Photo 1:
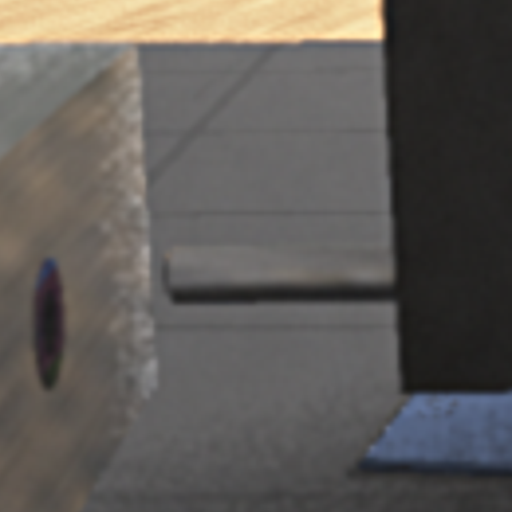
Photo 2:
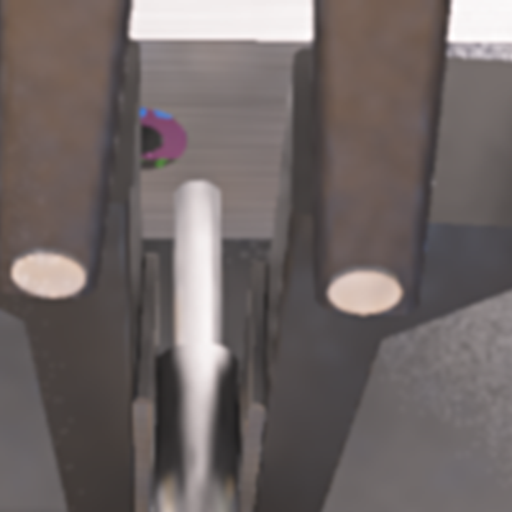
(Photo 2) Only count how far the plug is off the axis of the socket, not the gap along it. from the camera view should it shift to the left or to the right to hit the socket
to the left

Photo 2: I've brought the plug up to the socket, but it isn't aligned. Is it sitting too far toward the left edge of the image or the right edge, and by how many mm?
The right edge, 5.3 mm

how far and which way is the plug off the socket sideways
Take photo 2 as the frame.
5.3 mm right

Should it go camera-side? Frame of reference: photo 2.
No.

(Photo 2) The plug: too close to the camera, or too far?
Too close

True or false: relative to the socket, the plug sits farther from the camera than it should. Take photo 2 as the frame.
False
